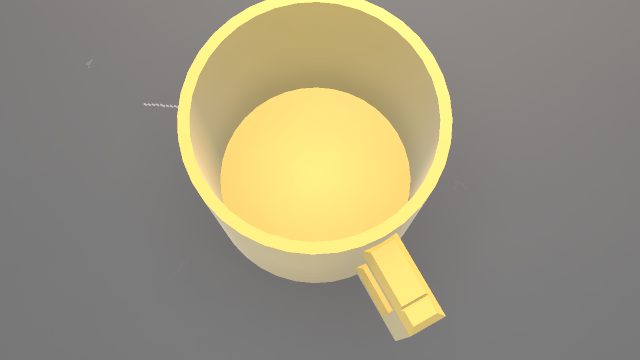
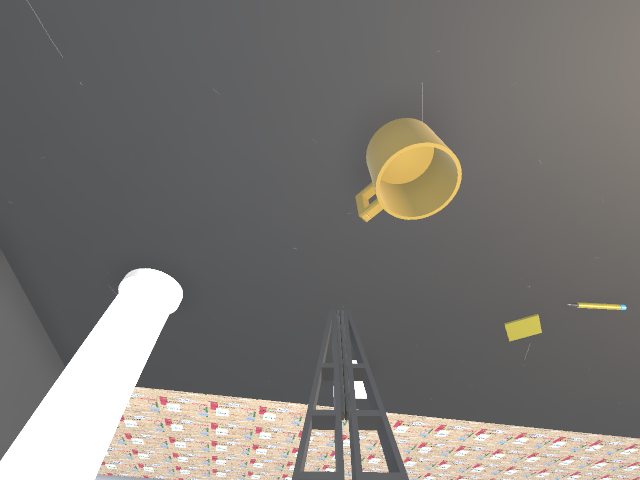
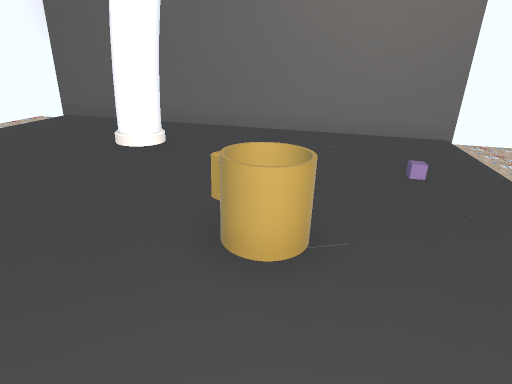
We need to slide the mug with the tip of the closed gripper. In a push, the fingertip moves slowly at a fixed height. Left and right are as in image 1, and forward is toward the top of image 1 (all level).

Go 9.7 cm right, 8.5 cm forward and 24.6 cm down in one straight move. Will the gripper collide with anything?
Yes
